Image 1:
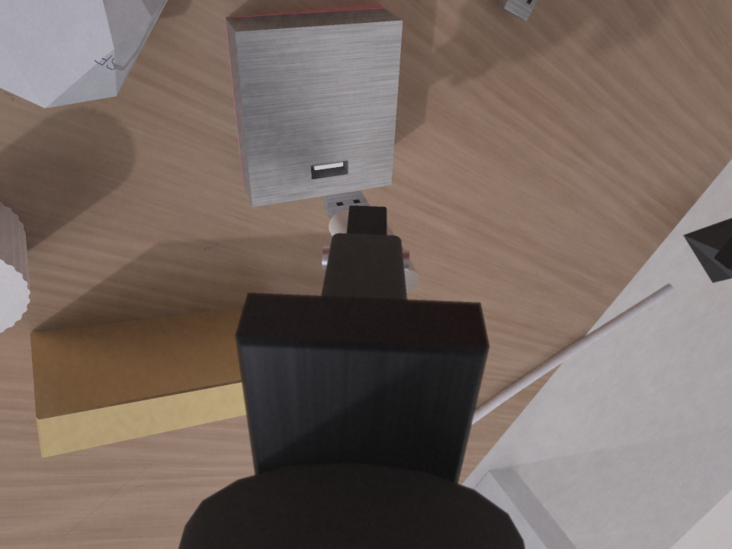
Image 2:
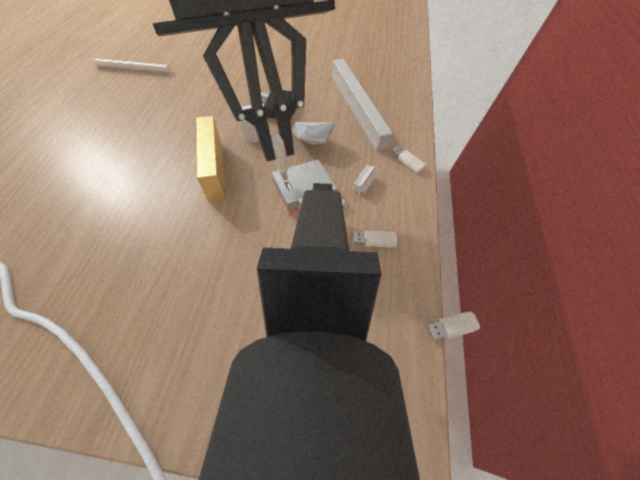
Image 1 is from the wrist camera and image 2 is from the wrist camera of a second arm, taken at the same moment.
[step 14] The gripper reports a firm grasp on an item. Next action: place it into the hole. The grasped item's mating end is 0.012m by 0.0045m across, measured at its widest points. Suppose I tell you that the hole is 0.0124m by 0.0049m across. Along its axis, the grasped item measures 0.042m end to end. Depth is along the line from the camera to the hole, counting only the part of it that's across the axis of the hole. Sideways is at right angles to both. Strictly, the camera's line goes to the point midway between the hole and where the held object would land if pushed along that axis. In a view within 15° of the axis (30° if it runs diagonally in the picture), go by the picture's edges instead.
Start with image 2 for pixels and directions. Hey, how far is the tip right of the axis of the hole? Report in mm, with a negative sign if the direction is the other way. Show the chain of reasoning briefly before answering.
Tip at (284, 176), hole at (288, 186)
Gap along the axis ≈ 13.4 mm
Pushed straight in, it lands at (285, 186)
Its miss has a component of 3.2 px left
Scale that way ≈ 0.99 px/mm
Offset = 3.2 / 0.99 = 3.2 mm
So: -3.2
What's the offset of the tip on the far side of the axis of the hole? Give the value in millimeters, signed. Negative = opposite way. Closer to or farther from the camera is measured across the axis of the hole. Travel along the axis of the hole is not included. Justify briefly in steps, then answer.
Image 2: tip at (284, 176), hole at (288, 186)
Image 1: tip at (342, 198), hole at (329, 169)
Let g be the gap along the axis, d the offset away from image 2's camera, and s the offset to the right in image 2
s ≈ -3.2 mm
In image 2 it looks 9.2 mm out along the axis: 0.72 g + 0.7 d + 0.01 s = 9.2
In image 1 it looks 9.4 mm out along the axis: 0.54 g - 0.61 d - 0.58 s = 9.4
Solving: g = 13.4 mm, d = -0.5 mm
So: -0.5
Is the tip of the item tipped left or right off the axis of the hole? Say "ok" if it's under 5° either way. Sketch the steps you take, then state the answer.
Tip at (284, 176)
30 mm back along its center line: (279, 151)
If it were straight, that would be at (281, 151)
The difference has a component of 2.0 px left
At about 1.13 px/mm, that's 2.0 / 1.13 = 1.8 mm
Its tail end leans asin(1.8 / 30) = 3° that way, so its tip points right
So: ok
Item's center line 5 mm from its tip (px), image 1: (347, 207)
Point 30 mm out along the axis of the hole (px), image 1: (362, 217)
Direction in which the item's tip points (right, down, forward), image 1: [-0.33, -0.63, 0.70]
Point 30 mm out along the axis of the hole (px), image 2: (286, 162)
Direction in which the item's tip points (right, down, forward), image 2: [0.04, 0.57, 0.82]
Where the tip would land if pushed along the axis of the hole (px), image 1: (328, 179)
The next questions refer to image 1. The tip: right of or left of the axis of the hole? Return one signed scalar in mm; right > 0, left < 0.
-1.9
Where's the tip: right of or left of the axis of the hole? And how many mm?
Left, 1.9 mm
